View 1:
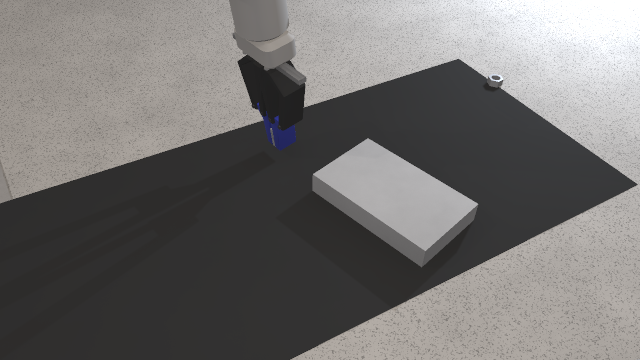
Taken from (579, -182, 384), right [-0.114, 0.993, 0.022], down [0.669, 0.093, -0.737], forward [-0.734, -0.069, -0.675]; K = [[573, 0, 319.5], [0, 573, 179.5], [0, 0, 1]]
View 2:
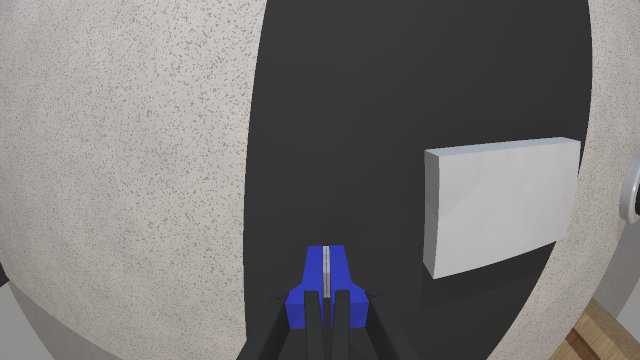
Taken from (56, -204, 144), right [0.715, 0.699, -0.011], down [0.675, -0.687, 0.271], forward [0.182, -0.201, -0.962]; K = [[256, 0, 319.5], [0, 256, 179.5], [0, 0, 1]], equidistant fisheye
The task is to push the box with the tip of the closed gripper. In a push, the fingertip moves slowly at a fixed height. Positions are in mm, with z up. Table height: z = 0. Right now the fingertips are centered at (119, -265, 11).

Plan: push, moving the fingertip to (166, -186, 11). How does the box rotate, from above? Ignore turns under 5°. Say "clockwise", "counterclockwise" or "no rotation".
no rotation

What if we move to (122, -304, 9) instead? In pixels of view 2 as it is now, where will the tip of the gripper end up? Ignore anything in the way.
(289, 291)
